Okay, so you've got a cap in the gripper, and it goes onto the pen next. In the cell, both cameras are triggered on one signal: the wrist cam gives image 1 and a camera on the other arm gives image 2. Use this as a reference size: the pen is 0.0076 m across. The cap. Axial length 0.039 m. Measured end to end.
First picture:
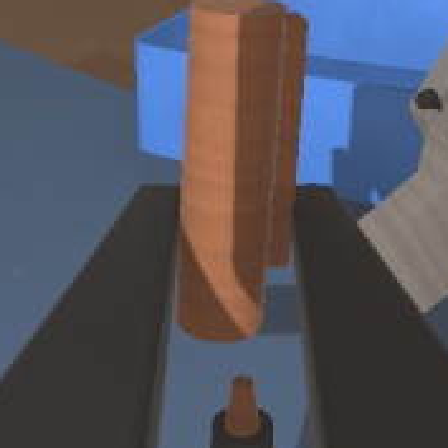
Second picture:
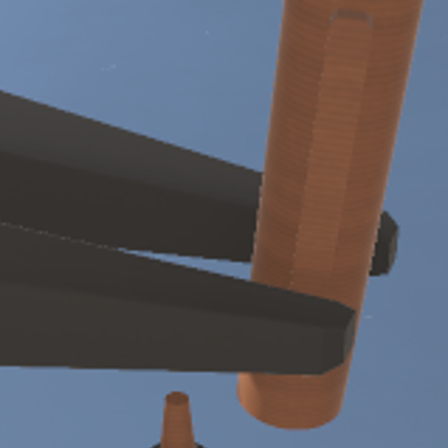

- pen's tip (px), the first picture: [242, 382]
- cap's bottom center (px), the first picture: [218, 320]
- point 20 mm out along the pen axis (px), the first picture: [243, 238]
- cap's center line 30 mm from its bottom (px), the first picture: [233, 88]
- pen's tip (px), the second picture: [177, 398]
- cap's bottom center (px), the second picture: [289, 397]
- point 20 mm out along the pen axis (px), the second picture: [173, 200]
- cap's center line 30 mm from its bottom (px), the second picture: [338, 92]
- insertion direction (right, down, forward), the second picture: [-0.02, 0.78, 0.63]
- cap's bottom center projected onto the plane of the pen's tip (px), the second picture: [289, 403]
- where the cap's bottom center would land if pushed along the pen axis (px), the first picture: [218, 325]
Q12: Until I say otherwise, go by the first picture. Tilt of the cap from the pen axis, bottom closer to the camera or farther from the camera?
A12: closer
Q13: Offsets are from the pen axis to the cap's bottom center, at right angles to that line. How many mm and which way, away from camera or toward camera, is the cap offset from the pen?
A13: 10.3 mm away from the camera.
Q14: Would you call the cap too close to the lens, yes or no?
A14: No
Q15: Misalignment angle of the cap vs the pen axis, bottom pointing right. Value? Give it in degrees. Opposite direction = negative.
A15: -3
